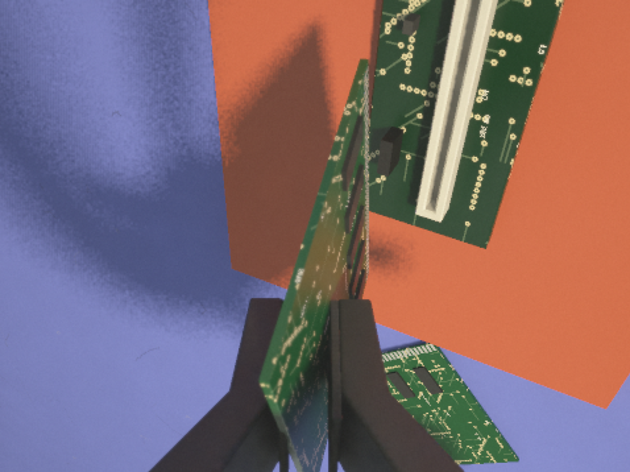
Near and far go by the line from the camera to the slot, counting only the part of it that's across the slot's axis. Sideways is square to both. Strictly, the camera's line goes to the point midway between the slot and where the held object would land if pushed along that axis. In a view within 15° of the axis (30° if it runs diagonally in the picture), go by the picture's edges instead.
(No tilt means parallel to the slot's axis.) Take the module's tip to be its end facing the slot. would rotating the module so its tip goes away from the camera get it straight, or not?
yes

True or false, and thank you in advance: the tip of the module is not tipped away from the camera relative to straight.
True

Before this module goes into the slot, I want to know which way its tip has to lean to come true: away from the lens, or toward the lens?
Away from the lens

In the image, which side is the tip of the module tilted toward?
Left

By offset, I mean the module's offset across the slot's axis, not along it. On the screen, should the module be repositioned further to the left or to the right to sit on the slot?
It should be repositioned further to the right.

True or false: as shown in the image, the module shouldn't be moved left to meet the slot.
True

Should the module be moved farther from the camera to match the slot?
No

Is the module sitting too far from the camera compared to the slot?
Yes
